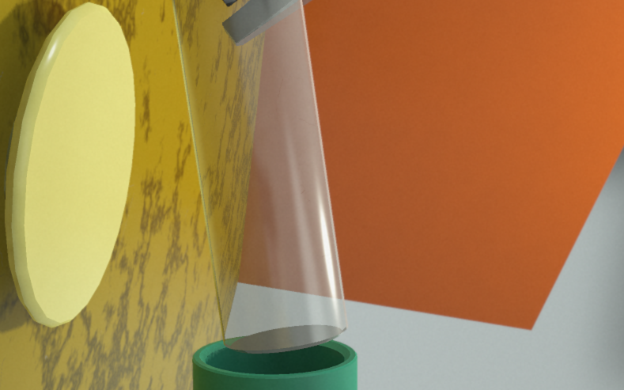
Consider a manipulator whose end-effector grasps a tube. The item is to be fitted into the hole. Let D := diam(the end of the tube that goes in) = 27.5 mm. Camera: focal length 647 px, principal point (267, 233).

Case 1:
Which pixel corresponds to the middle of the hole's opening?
(274, 352)
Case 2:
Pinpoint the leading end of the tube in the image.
(286, 338)
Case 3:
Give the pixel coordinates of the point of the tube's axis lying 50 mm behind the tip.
(253, 110)
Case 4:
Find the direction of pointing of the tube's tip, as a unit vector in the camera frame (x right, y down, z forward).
[0.14, 0.99, 0.05]
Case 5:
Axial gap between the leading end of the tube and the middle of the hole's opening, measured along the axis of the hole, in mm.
3.5 mm
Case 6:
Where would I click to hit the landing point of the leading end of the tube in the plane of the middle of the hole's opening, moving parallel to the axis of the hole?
(286, 353)
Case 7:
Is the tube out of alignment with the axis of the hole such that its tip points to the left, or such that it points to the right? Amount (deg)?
Right, 8°
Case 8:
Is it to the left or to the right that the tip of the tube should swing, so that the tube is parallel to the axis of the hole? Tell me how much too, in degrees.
Left, 8°
